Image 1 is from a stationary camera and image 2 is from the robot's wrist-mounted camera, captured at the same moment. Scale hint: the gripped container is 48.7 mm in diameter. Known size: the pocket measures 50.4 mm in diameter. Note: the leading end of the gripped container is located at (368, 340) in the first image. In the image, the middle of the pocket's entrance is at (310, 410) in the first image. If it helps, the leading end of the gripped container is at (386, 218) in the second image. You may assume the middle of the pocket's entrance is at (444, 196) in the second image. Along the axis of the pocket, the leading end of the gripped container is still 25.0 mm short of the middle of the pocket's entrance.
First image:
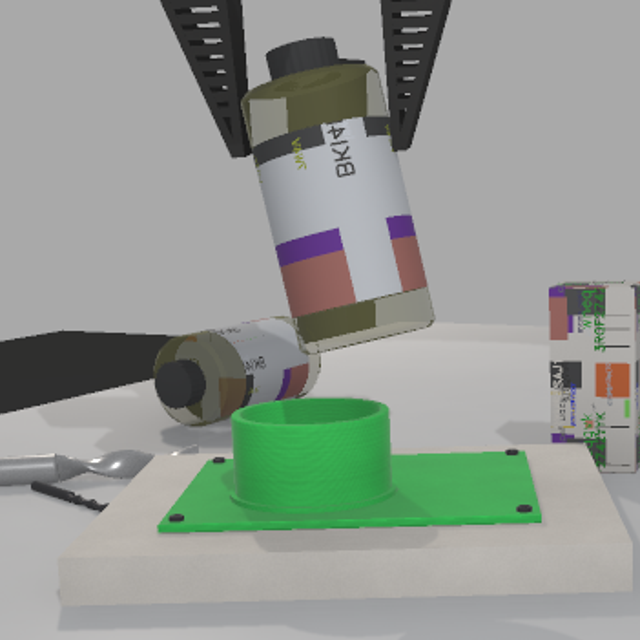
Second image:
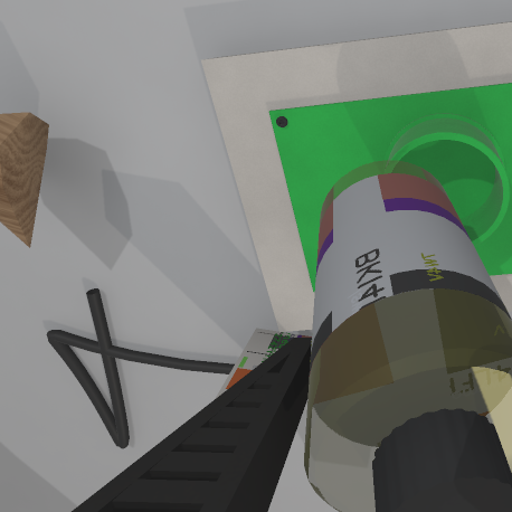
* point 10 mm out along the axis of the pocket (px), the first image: (308, 383)
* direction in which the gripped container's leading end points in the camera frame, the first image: [0.23, 0.97, 0.09]
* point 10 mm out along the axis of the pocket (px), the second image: (445, 205)
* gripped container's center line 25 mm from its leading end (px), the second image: (394, 255)
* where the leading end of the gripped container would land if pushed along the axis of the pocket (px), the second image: (392, 193)
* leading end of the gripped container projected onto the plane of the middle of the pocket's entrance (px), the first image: (371, 411)

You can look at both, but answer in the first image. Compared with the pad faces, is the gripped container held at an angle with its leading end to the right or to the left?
right

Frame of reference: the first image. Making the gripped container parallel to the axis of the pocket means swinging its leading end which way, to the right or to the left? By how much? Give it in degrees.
left, 11°

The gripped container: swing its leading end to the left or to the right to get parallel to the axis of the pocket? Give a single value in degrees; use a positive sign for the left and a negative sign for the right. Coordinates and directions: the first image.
11

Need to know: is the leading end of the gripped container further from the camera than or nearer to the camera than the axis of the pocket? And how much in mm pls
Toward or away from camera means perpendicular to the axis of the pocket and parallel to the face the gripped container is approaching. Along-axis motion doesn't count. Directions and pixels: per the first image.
nearer, 6 mm

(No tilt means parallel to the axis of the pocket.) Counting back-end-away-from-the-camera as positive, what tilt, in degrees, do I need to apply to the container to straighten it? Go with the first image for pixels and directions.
-7 degrees

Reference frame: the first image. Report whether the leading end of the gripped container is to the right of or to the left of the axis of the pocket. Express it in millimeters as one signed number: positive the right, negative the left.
22

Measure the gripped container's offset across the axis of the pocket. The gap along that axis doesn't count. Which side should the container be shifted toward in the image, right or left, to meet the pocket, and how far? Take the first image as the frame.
Left, 22 mm

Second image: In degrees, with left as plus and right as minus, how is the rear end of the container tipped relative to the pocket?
-12°
